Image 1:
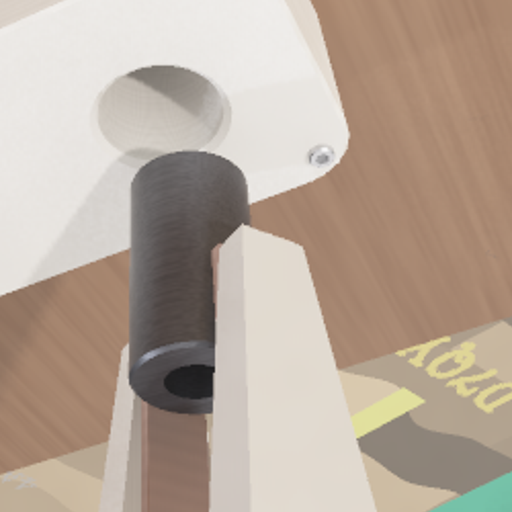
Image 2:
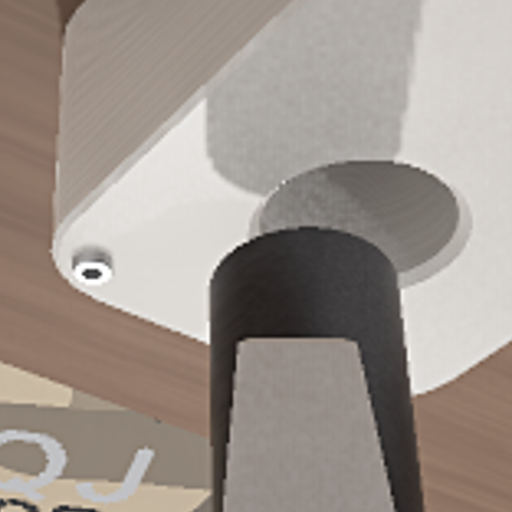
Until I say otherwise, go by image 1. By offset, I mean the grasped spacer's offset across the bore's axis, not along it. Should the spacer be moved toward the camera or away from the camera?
toward the camera
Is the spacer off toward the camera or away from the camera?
away from the camera
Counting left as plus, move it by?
3 mm
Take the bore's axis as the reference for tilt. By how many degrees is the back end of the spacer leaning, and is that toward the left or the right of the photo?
2°, toward the left.
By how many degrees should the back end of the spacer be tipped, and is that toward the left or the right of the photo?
2°, toward the right.
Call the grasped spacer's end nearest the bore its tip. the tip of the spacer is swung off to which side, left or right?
right
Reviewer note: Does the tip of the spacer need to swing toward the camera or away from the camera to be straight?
The tip needs to swing 4° away from the camera.
